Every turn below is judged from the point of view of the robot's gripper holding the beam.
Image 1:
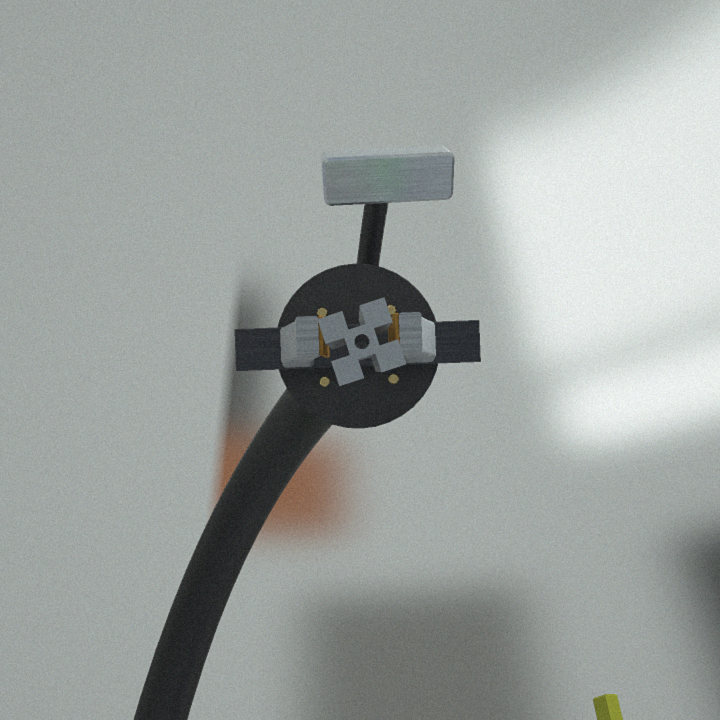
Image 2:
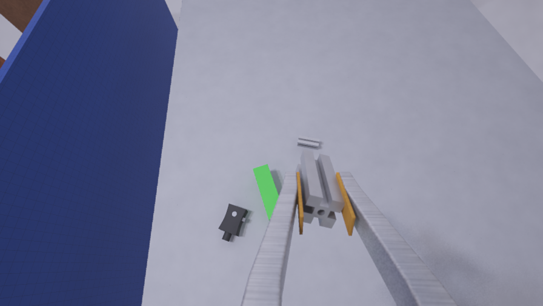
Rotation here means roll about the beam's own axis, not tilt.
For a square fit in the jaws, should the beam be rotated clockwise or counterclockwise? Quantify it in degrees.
counterclockwise, 16°

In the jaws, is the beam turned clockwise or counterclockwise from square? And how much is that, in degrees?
clockwise, 16°
